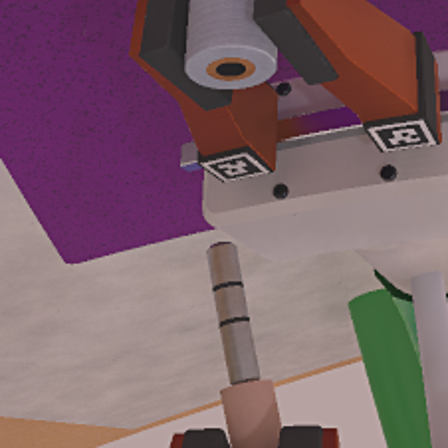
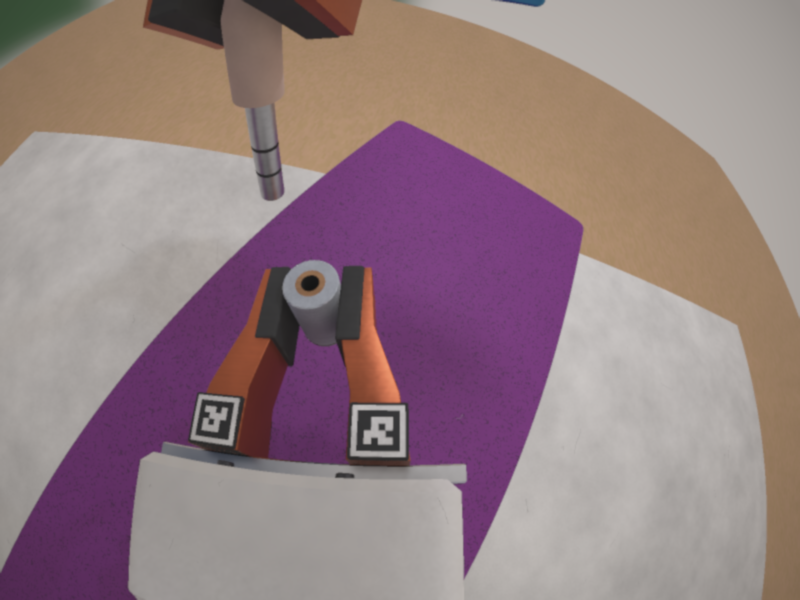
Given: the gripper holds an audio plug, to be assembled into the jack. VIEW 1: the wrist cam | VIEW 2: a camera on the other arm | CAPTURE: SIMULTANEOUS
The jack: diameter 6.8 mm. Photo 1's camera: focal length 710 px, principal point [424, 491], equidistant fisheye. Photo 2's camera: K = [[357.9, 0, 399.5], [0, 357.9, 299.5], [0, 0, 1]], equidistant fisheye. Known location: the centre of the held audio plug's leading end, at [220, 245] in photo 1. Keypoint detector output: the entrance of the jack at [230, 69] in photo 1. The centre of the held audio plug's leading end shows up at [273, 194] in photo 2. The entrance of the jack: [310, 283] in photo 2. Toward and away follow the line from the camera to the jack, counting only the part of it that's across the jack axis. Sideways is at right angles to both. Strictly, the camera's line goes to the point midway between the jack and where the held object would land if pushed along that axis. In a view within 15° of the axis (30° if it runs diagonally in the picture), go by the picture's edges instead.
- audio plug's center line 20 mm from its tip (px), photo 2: [263, 132]
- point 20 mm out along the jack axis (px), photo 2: [296, 247]
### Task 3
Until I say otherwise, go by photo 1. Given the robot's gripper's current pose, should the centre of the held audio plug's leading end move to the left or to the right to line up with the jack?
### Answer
right
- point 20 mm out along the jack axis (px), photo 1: [228, 148]
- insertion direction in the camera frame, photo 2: [0.00, 0.50, 0.87]
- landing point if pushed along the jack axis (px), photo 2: [306, 281]
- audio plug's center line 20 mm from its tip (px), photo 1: [237, 337]
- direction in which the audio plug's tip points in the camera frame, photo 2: [-0.15, 0.46, 0.87]
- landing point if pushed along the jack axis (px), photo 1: [223, 70]
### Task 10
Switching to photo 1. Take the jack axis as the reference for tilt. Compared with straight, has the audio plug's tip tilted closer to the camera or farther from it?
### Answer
Farther from the camera.
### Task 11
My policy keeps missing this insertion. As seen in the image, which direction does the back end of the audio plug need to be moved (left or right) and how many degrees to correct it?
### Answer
Left, 8.4 degrees
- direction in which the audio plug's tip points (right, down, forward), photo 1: [-0.20, -0.98, -0.08]
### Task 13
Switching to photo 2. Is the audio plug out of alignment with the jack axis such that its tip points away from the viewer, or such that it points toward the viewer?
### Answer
away
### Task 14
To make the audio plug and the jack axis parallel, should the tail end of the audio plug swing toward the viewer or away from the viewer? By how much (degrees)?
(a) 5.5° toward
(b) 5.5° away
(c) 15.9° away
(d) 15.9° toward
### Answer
b
